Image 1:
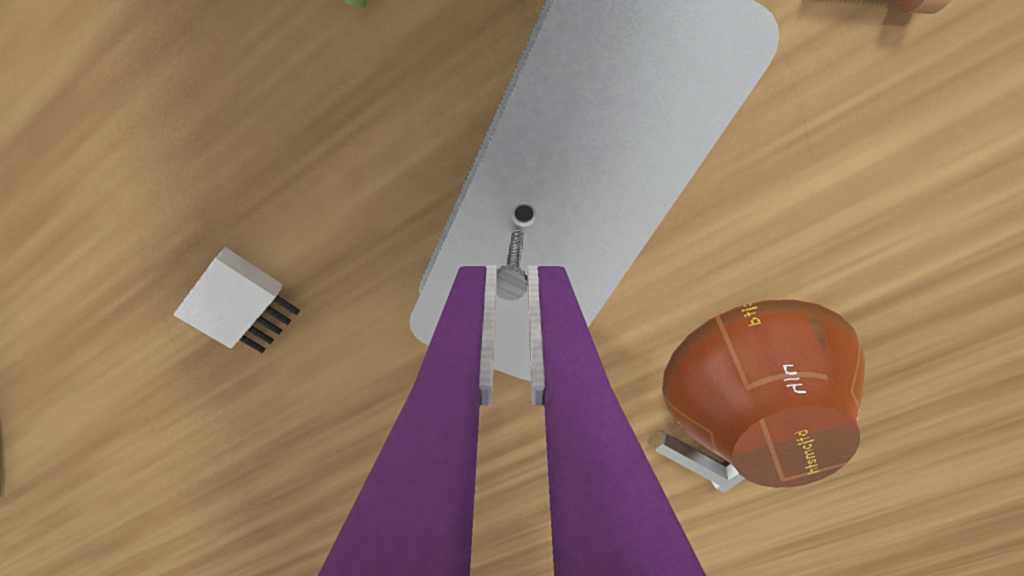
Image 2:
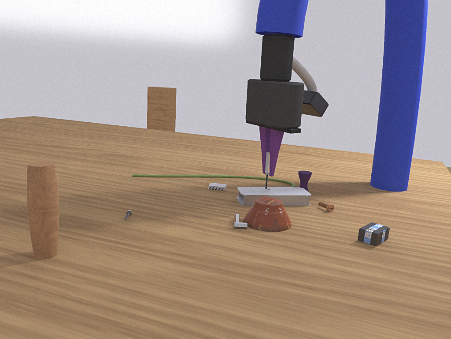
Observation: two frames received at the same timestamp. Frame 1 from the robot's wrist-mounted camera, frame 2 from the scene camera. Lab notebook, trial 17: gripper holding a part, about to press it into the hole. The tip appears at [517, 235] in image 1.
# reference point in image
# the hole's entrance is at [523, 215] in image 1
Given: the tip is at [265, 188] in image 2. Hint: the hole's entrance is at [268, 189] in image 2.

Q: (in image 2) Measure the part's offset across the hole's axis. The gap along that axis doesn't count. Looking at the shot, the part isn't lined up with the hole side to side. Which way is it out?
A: Left
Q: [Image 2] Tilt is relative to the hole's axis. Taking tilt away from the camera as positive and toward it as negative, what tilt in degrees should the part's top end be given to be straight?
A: -5°
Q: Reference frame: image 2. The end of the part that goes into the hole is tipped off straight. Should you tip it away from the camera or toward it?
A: away
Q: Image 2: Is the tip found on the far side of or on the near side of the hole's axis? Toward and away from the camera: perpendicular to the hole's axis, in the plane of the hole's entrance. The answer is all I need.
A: near side
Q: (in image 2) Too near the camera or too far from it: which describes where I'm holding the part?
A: Too near the camera.
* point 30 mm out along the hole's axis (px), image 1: [523, 288]
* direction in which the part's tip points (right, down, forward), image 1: [0.08, -0.50, 0.86]
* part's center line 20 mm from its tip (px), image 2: [267, 175]
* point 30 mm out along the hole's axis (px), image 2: [270, 169]
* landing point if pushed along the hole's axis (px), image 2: [265, 189]
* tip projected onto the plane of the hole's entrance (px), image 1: [518, 232]
